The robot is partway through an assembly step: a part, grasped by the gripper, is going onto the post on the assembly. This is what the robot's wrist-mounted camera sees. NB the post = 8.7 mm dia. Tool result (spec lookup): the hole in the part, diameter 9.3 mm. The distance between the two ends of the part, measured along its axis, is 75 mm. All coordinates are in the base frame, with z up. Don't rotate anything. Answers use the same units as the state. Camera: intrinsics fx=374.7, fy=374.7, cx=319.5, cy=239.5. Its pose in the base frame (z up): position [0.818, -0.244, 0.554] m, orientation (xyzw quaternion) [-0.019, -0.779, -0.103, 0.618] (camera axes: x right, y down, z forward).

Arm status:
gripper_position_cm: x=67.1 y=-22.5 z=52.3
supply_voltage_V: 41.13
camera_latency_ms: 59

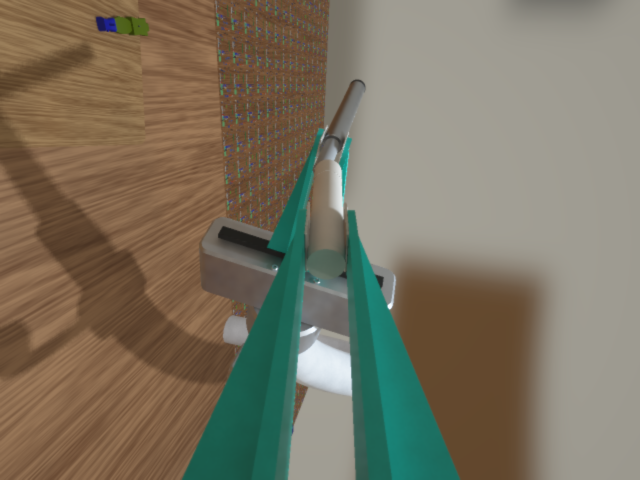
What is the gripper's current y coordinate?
-22.5 cm

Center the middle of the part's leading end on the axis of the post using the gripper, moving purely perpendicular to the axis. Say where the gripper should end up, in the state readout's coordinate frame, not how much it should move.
x=67.0 y=-22.4 z=51.9
